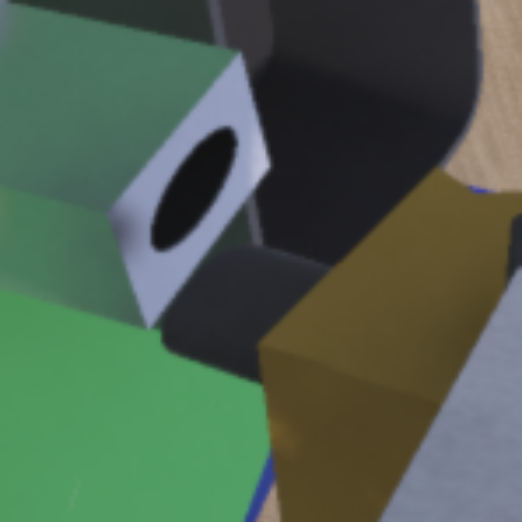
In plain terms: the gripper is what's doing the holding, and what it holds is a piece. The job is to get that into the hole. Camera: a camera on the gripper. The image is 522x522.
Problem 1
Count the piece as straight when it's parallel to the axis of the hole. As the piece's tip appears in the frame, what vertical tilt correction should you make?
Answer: Tip tilted down
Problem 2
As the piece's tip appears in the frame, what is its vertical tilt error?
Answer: Tip tilted up
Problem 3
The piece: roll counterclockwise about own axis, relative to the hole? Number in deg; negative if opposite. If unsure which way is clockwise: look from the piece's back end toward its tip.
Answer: -11
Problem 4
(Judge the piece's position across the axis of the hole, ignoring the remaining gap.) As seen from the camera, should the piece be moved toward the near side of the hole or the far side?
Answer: far
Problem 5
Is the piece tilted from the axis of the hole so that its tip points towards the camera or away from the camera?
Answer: away
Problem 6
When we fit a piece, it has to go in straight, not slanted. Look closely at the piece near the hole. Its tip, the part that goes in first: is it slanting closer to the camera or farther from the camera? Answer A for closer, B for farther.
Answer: B
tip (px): (209, 295)
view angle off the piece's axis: 57°
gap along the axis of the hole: 4.6 mm
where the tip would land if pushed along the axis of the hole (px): (152, 279)
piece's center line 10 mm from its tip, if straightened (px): (337, 329)
